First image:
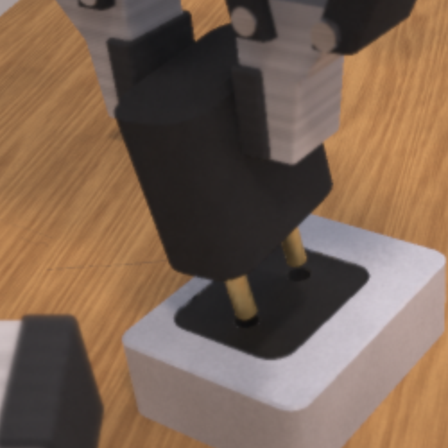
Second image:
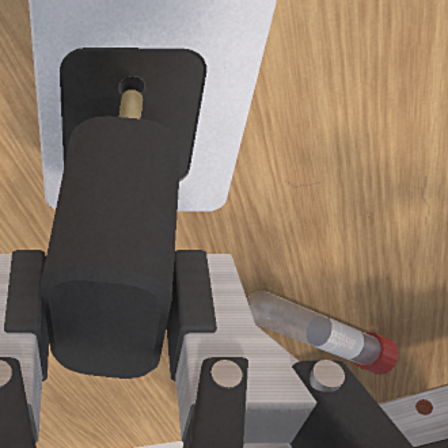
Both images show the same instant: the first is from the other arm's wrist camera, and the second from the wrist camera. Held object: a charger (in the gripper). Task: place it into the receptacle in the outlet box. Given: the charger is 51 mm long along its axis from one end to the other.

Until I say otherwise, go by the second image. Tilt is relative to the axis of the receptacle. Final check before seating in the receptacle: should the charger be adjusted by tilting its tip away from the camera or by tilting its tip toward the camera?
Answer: It should be adjusted by tilting its tip 4° away from the camera.
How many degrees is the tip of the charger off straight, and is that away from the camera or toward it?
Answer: 4°, toward the camera
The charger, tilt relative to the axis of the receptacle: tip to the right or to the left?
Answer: right
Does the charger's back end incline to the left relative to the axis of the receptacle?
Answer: yes
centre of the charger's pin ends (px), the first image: [272, 288]
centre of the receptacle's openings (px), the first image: [273, 295]
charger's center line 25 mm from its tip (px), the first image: [242, 186]
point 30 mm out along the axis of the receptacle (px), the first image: [259, 170]
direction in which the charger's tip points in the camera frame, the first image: [0.21, 0.76, 0.62]
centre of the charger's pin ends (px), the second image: [130, 130]
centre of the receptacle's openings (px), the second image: [129, 124]
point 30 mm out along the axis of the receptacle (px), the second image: [134, 224]
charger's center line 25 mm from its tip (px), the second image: [119, 220]
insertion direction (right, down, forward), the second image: [0.00, -0.80, 0.60]
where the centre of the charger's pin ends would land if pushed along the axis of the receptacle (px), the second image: [130, 124]
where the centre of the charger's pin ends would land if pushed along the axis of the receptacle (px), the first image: [273, 296]
